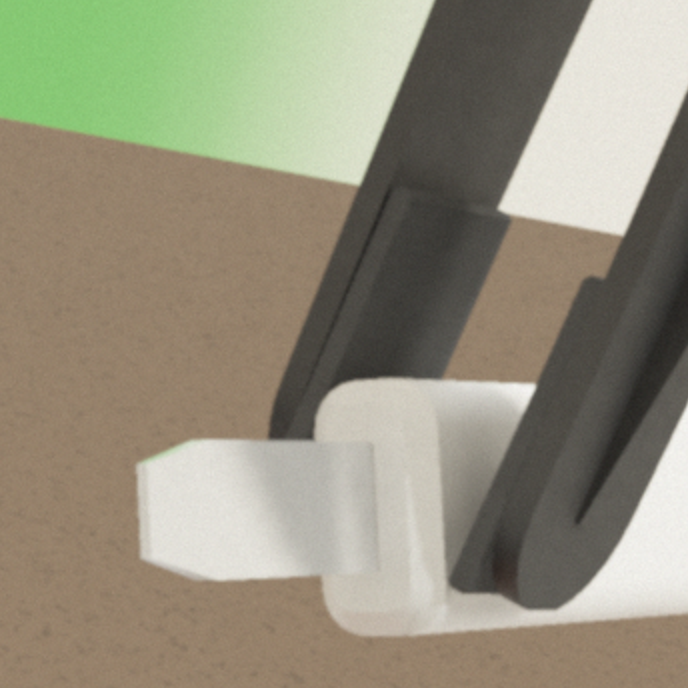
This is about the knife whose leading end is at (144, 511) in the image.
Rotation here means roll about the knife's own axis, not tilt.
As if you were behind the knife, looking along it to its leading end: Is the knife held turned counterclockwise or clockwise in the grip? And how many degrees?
28.3° clockwise
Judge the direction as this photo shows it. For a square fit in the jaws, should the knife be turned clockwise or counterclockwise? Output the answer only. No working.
Clockwise
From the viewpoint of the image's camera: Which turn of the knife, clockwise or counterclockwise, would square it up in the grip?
Clockwise
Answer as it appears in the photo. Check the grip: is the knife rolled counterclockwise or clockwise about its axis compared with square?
Counterclockwise
